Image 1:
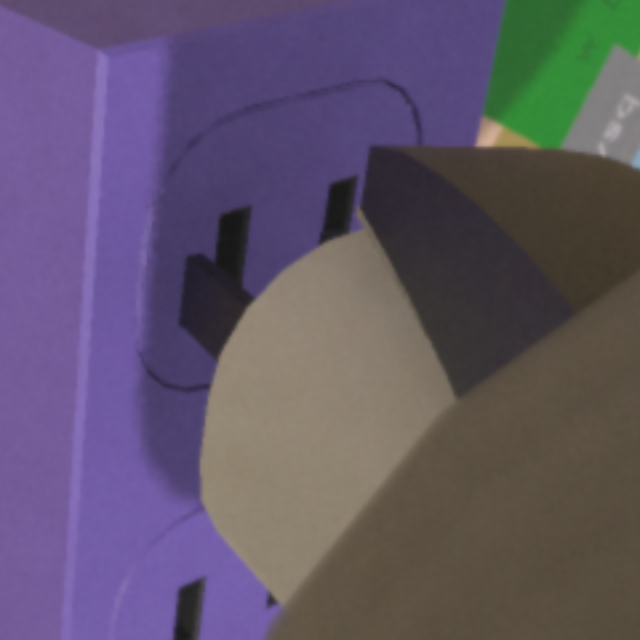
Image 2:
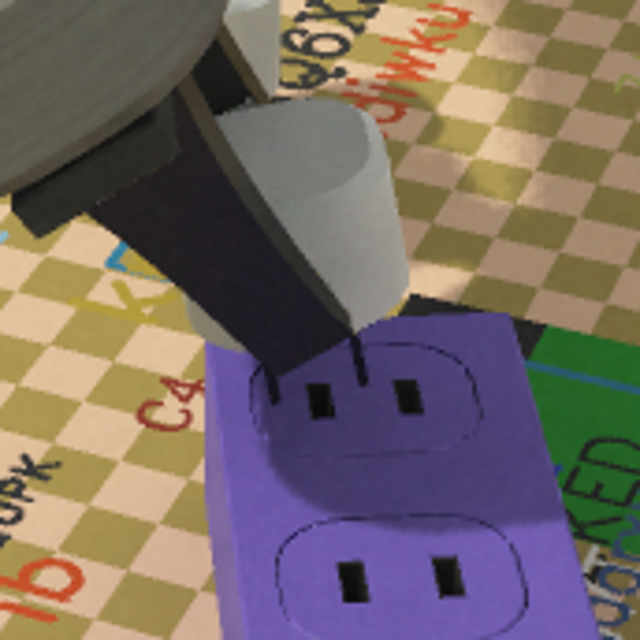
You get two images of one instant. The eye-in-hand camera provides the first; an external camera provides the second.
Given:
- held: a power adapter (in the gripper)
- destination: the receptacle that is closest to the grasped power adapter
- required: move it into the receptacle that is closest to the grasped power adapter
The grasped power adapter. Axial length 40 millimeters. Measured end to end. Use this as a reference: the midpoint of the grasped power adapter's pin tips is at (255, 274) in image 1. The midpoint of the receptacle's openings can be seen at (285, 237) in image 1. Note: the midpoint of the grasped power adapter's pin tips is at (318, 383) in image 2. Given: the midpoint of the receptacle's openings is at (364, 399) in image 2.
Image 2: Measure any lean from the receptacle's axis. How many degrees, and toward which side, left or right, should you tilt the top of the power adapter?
10.8 degrees, right
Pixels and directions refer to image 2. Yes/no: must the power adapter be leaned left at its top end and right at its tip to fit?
no
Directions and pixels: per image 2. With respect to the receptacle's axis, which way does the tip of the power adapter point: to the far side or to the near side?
Far side
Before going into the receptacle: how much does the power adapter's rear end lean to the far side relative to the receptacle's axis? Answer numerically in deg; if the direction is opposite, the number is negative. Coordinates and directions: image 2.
-2.7
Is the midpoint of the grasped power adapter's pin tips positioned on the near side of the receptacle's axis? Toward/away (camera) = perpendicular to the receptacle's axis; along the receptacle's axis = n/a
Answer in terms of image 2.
Yes
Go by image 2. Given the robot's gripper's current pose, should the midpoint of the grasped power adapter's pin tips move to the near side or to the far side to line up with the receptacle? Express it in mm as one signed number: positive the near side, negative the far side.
-1.2
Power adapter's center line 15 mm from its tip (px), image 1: (363, 364)
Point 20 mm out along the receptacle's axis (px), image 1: (470, 334)
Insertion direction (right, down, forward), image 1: [-0.55, -0.41, 0.73]
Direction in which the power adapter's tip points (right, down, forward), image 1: [-0.38, -0.47, 0.80]
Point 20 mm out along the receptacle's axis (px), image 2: (368, 285)
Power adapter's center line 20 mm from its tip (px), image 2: (294, 273)
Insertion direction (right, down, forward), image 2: [0.00, 0.81, 0.59]
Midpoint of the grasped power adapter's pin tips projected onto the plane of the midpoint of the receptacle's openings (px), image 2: (317, 402)
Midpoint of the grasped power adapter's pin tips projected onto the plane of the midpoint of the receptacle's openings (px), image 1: (226, 258)
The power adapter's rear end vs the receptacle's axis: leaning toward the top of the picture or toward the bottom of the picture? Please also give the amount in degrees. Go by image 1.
Down, 7.0°
